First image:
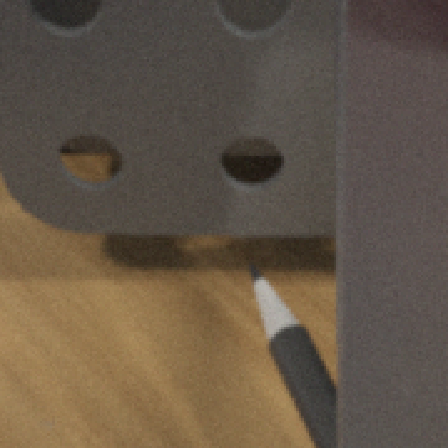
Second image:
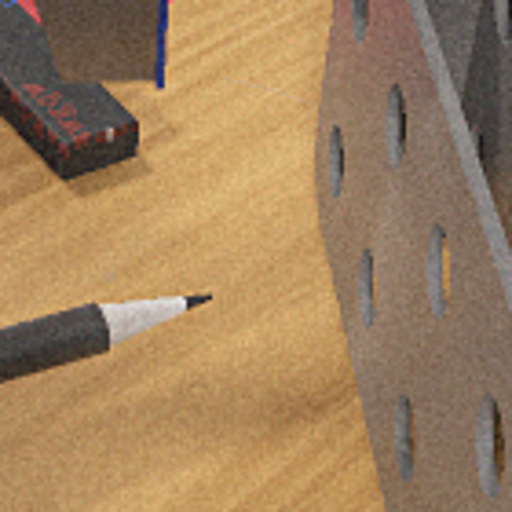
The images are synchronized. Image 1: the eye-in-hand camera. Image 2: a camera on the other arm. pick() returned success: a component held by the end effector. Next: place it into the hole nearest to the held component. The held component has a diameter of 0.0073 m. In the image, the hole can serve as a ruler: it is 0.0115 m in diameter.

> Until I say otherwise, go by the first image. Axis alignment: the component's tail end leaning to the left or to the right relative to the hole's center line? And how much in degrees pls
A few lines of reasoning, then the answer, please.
Leading end at (251, 265)
30 mm back along its center line: (316, 399)
If it were straight, that would be at (249, 408)
The difference has a component of 67.4 px to the right
At about 6.22 px/mm, that's 67.4 / 6.22 = 10.8 mm
Its tail end leans asin(10.8 / 30) = 21° that way, so its leading end points to the left
So: 21° right
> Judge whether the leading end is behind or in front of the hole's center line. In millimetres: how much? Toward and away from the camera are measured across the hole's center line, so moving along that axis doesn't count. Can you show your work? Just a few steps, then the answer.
The first image: leading end at (251, 265), hole at (252, 165)
The second image: leading end at (211, 296), hole at (367, 288)
Let g be the gap along the axis, d the offset away from the first image's camera, and s the offset to the right in the first image
s ≈ 0.1 mm
In the first image it looks 15.4 mm out along the axis: 0.65 g + 0.76 d = 15.4
In the second image it looks 21.9 mm out along the axis: 0.98 g + 0.14 d - 0.15 s = 21.9
Solving: g = 22.2 mm, d = 1.3 mm
So: 1.3 mm behind
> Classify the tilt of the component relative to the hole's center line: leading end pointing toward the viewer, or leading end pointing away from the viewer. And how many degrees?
0°
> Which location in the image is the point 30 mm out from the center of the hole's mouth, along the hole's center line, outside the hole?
(250, 294)
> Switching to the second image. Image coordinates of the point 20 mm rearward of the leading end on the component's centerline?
(82, 332)
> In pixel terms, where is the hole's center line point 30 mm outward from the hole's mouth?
(157, 289)
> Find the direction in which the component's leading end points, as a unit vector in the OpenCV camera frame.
[0.90, -0.22, 0.37]
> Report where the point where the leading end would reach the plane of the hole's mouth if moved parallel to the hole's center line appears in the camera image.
(366, 295)
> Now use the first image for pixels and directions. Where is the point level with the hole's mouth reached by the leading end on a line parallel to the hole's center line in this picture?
(252, 171)
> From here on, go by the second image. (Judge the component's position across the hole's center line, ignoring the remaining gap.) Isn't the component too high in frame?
No
